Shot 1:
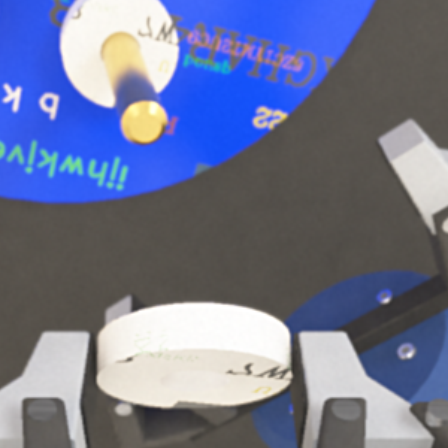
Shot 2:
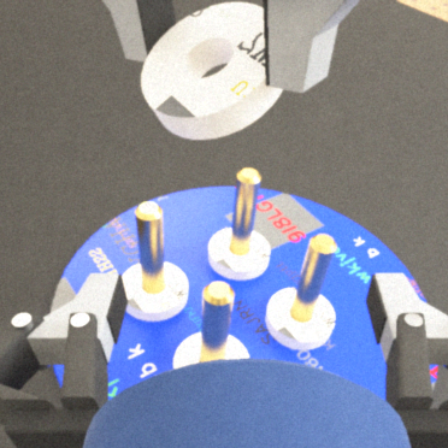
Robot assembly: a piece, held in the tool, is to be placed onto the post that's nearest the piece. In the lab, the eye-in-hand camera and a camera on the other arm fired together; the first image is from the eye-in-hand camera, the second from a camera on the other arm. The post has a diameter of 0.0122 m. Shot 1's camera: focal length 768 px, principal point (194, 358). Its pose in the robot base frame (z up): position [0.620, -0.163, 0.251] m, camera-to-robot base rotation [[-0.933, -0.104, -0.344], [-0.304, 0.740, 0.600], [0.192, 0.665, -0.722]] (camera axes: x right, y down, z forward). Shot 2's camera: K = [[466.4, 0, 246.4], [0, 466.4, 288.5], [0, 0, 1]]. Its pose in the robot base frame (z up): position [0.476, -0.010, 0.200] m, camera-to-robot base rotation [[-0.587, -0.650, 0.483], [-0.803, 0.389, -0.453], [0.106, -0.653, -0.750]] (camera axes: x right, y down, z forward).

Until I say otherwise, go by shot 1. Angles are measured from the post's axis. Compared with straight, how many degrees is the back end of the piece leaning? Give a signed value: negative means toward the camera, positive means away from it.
+26°

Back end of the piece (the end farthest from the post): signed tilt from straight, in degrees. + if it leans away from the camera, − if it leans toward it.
26°

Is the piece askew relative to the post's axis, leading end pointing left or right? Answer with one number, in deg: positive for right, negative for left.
15

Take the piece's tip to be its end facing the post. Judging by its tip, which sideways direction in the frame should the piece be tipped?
Left

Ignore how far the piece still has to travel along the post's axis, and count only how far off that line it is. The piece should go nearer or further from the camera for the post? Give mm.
Nearer, 2.9 mm.

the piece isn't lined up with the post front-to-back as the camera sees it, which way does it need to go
forward, toward the camera
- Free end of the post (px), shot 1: (145, 127)
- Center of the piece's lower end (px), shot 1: (193, 341)
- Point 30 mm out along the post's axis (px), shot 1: (164, 184)
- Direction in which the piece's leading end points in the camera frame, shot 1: [-0.02, -0.94, 0.33]
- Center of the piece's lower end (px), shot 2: (220, 82)
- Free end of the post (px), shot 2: (219, 289)
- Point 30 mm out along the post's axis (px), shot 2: (224, 232)
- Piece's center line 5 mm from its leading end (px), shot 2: (212, 67)
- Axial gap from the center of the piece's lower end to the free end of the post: 81.7 mm
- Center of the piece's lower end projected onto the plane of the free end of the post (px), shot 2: (206, 291)
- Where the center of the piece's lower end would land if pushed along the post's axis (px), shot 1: (134, 141)

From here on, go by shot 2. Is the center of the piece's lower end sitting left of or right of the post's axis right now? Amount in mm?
Left, 4.7 mm

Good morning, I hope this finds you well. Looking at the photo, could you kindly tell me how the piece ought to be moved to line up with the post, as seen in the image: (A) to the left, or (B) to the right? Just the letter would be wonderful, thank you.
B

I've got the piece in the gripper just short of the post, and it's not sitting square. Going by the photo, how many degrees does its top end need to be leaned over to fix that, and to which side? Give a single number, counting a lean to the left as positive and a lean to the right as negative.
-23°

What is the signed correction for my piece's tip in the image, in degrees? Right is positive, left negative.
-23°
